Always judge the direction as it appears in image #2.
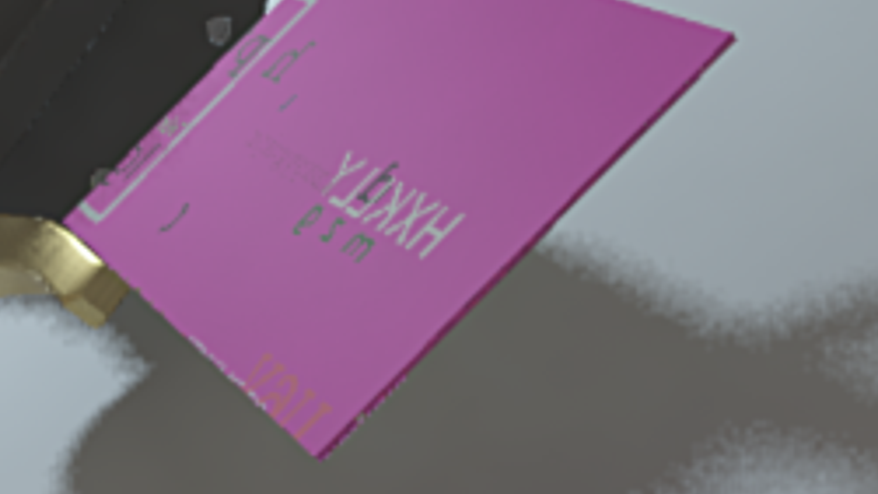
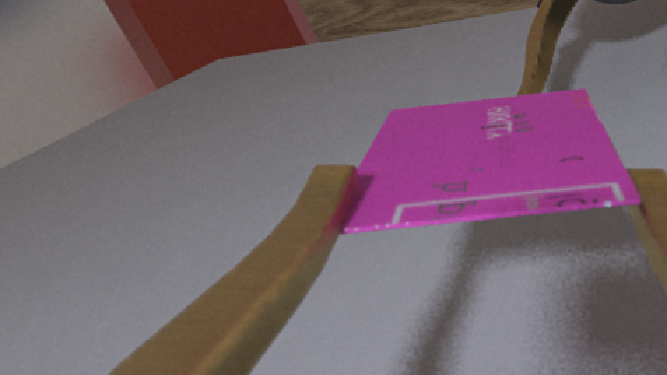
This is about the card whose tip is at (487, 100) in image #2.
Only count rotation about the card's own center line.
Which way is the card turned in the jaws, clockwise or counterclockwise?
Counterclockwise

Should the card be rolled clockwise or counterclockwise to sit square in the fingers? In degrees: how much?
Clockwise, 7 degrees

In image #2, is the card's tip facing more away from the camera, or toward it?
Away
